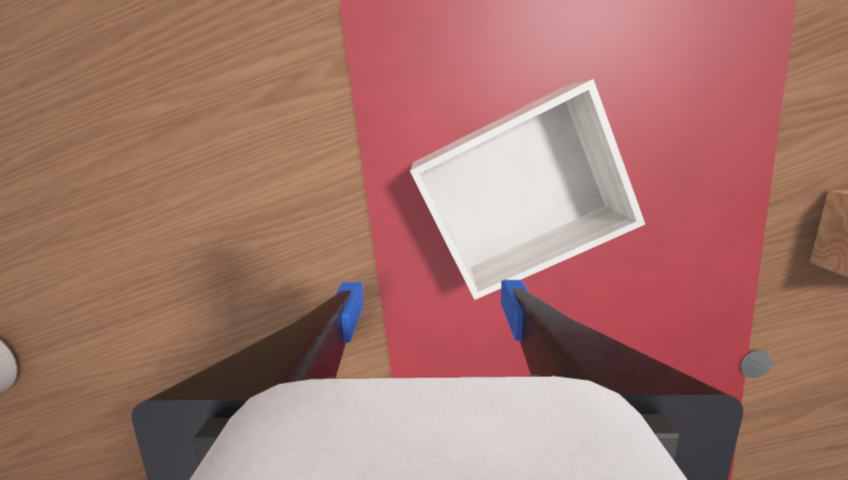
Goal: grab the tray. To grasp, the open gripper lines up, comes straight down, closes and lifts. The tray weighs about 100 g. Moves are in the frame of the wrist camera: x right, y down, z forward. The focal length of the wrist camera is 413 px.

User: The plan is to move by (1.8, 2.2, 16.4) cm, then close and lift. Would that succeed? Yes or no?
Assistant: No

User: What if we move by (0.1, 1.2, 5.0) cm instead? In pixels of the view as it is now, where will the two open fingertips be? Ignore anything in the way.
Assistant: (379, 304) and (483, 303)

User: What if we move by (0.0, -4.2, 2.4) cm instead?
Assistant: (371, 191) and (490, 188)
